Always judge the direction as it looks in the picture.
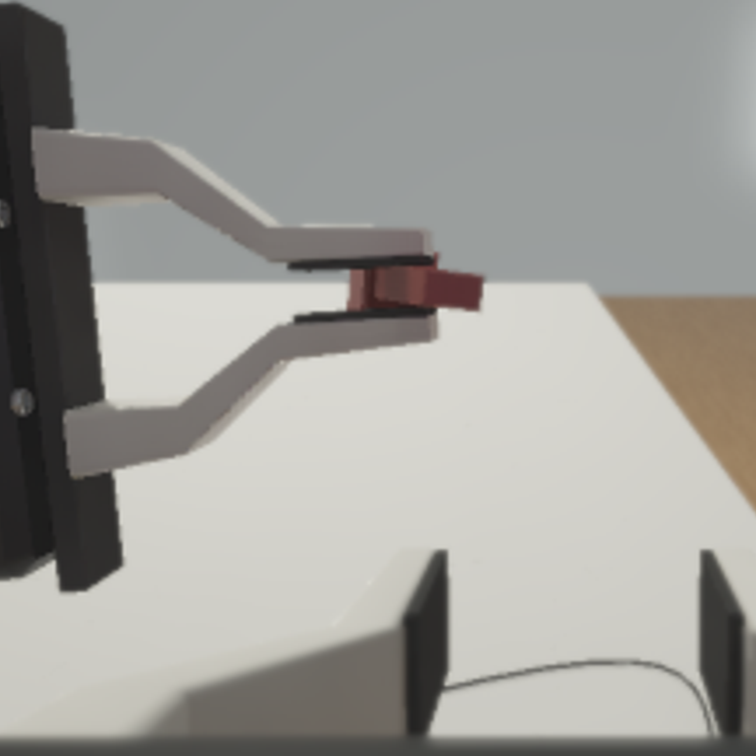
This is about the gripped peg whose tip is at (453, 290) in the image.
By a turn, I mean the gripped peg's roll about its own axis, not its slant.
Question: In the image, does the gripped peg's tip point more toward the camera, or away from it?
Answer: toward

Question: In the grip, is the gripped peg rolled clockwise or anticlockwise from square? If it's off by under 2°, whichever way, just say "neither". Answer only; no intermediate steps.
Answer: clockwise

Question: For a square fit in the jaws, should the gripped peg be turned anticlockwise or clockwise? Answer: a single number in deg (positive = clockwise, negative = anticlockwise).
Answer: -10.1
